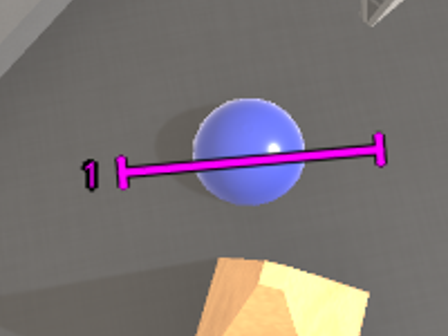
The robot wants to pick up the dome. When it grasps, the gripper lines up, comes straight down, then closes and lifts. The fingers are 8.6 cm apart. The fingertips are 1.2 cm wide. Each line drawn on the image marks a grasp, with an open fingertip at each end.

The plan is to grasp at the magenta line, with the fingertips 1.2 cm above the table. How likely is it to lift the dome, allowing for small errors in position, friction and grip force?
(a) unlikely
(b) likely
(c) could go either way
a
